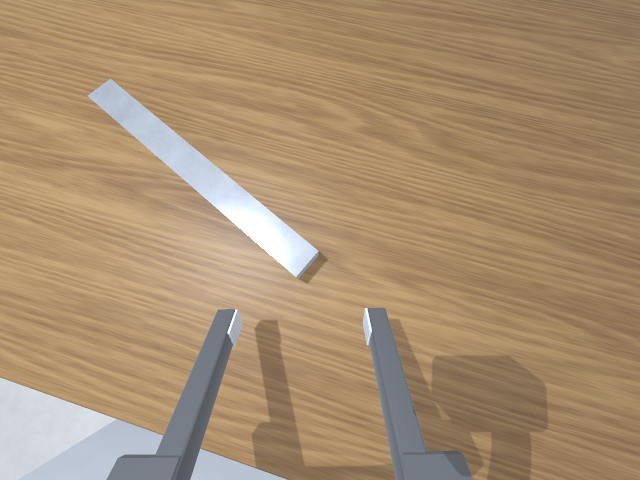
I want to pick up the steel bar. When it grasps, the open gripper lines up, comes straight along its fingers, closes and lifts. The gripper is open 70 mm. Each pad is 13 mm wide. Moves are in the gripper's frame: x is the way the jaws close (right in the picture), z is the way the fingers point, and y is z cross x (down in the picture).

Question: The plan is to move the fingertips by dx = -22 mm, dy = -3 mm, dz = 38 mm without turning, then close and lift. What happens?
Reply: It slips out as the fingers close.

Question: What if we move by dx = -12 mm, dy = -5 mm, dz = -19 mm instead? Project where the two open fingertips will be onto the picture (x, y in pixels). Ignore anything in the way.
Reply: (202, 344) and (346, 342)

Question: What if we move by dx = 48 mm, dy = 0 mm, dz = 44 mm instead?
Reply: (322, 262) and (418, 262)

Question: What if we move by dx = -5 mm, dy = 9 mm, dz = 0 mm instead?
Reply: (235, 325) and (353, 324)

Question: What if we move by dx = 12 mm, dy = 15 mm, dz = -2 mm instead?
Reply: (265, 333) and (381, 332)

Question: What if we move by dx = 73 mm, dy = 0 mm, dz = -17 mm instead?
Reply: (376, 343) and (513, 342)

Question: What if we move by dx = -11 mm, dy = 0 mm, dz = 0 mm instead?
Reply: (221, 316) and (344, 315)
